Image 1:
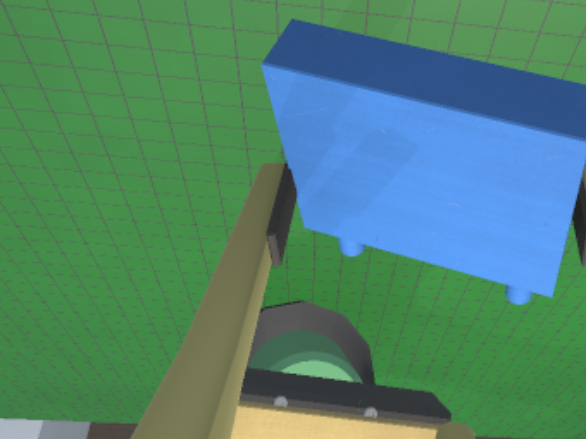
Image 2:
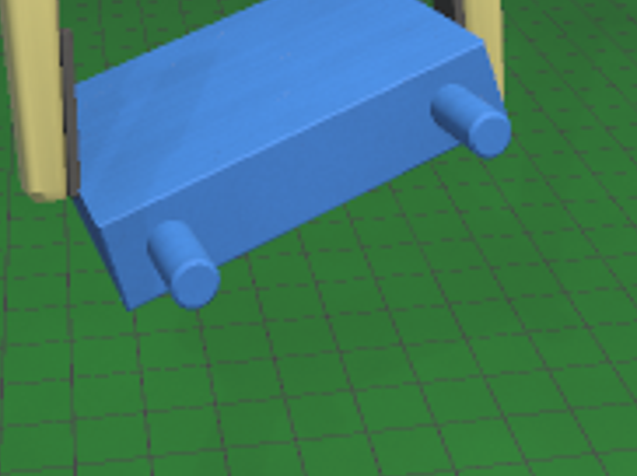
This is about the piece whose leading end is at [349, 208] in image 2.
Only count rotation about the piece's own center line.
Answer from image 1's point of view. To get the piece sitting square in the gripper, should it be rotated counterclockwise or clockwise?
counterclockwise

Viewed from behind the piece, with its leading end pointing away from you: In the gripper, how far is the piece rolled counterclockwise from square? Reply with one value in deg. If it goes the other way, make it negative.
-17.9

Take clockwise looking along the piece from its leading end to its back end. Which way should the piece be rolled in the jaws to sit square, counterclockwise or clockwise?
clockwise

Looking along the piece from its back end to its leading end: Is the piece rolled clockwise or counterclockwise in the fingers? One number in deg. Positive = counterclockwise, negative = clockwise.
-17.9
